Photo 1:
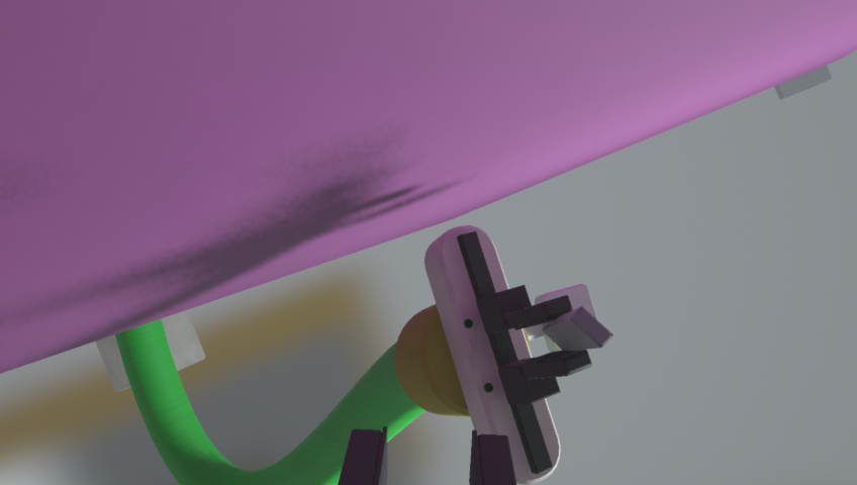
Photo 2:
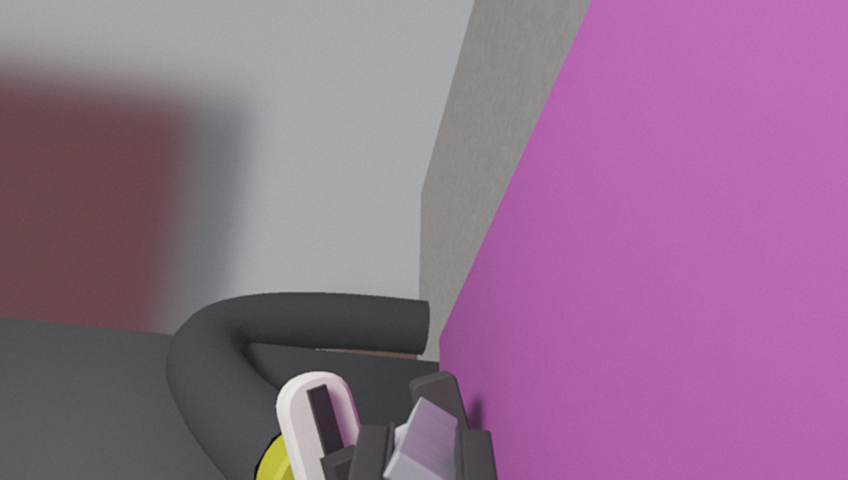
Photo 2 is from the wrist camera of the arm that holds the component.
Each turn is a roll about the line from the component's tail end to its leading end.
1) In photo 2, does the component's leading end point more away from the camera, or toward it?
away

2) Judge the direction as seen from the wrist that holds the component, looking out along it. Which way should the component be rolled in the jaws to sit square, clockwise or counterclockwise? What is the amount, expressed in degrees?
counterclockwise, 28°

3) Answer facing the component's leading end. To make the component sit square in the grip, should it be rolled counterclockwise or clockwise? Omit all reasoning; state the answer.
clockwise

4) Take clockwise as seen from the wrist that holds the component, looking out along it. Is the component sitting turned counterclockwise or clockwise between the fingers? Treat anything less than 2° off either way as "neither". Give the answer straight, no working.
clockwise

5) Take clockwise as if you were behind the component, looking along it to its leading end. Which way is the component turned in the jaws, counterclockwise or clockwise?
clockwise
